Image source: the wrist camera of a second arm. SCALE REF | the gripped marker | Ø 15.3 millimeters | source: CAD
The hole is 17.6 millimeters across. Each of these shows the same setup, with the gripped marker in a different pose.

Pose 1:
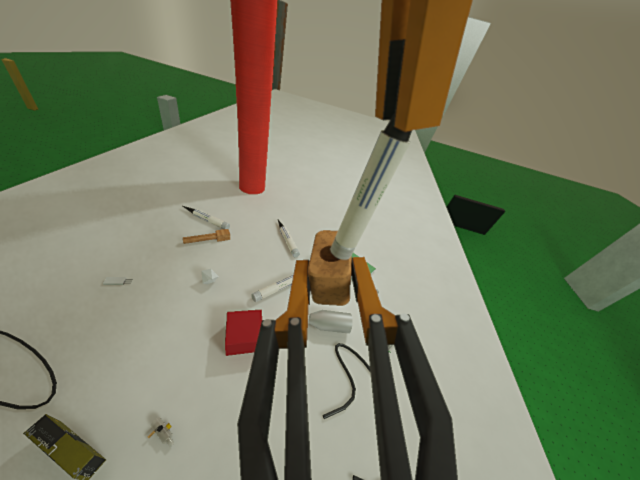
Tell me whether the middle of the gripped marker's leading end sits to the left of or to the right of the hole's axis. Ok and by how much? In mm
6.2 mm right
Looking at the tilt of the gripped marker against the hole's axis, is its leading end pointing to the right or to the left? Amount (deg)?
20° left
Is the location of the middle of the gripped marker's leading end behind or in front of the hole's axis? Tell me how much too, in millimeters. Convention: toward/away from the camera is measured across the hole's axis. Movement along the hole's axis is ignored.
2.2 mm in front
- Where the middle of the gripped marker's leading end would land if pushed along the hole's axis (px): [340, 255]

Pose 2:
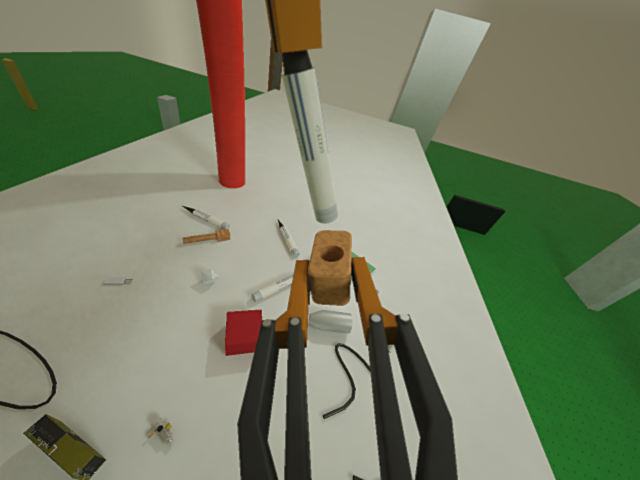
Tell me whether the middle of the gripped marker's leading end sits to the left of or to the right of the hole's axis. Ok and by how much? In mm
1.8 mm left
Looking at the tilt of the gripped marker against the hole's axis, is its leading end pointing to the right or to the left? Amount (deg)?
6° right
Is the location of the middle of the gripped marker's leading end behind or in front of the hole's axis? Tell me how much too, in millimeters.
6.2 mm behind
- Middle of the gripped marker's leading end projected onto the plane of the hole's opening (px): [328, 247]

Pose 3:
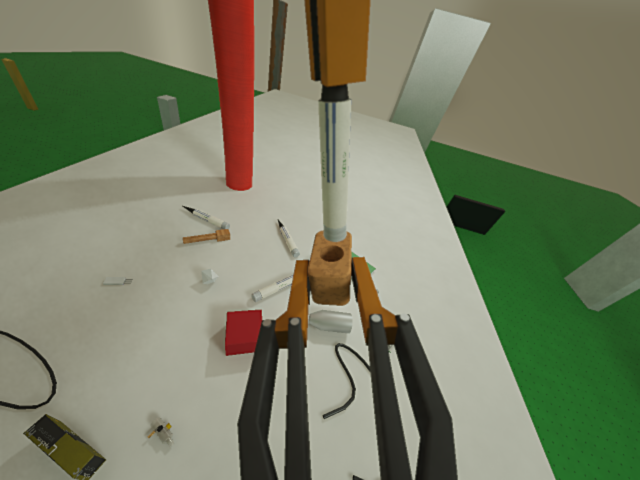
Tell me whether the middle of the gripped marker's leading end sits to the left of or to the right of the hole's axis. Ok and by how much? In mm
2.8 mm right
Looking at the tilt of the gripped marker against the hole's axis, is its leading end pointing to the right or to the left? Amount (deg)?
2° left
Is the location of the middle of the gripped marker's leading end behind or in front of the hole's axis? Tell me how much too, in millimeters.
1.6 mm behind
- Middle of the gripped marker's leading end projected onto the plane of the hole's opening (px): [335, 251]

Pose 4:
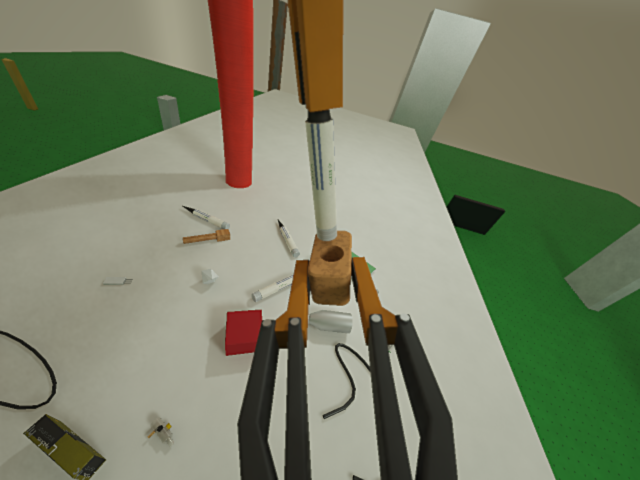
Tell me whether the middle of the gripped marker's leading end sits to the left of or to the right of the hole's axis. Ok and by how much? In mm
2.7 mm left
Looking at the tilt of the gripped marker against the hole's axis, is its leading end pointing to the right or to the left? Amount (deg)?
0°
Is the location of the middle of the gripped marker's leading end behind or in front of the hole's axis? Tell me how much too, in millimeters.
16.7 mm behind
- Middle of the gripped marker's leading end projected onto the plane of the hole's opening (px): [327, 238]

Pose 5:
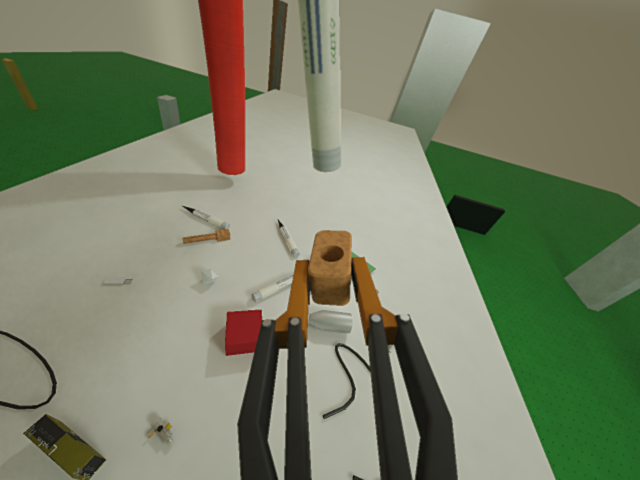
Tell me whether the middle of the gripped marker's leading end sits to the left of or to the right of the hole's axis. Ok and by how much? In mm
0.0 mm
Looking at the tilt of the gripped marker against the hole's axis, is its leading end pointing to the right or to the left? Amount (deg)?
0°
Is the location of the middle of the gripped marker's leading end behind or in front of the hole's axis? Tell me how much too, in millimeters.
0.0 mm
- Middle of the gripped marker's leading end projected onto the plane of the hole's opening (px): [331, 253]

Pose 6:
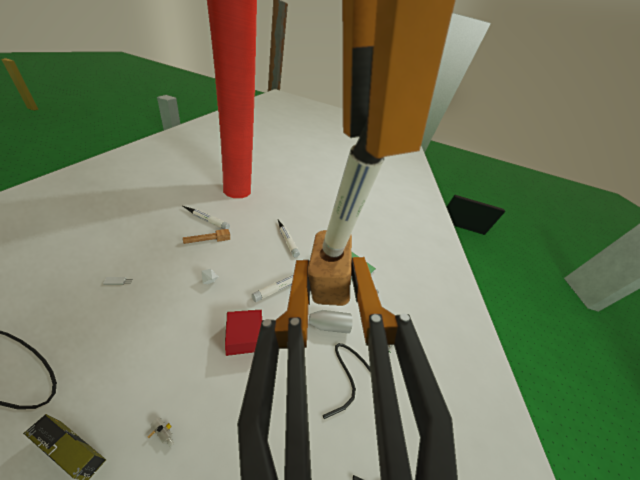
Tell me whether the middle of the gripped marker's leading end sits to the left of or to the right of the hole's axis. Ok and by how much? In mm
1.0 mm right
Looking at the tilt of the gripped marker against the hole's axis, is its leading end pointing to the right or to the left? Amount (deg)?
12° left
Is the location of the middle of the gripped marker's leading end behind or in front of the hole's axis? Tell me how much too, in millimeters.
2.7 mm behind
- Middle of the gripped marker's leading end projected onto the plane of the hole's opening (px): [332, 250]
